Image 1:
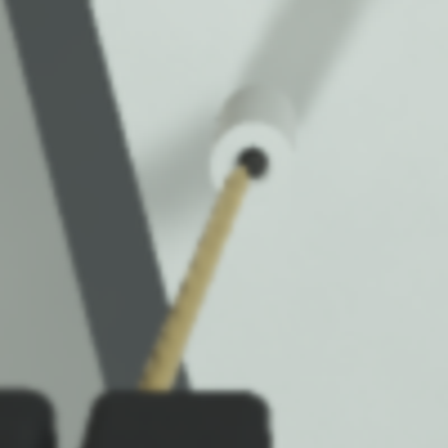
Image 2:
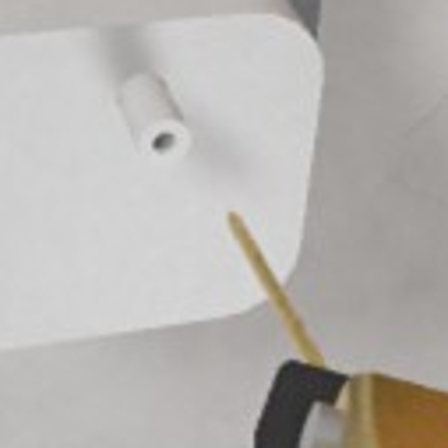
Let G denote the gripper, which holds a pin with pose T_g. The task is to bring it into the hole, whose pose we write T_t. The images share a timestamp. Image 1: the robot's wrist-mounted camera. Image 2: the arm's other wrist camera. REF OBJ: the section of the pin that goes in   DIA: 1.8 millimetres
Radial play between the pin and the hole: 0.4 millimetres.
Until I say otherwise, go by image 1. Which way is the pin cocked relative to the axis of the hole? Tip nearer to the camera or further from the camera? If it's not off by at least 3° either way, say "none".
Nearer
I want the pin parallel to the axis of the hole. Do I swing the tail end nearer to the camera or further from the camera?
Nearer
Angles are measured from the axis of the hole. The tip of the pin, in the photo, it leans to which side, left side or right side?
right
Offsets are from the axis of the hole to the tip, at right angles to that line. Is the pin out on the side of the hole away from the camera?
No
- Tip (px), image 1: [243, 167]
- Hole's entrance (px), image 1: [252, 164]
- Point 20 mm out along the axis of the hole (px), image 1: [240, 256]
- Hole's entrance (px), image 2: [164, 143]
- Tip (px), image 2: [228, 210]
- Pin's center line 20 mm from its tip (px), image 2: [281, 304]
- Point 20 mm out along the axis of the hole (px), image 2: [213, 243]
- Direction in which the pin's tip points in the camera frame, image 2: [-0.33, -0.48, 0.81]
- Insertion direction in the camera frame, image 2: [-0.35, -0.59, 0.73]
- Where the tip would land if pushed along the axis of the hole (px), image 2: [195, 145]
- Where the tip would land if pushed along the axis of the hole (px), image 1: [250, 113]
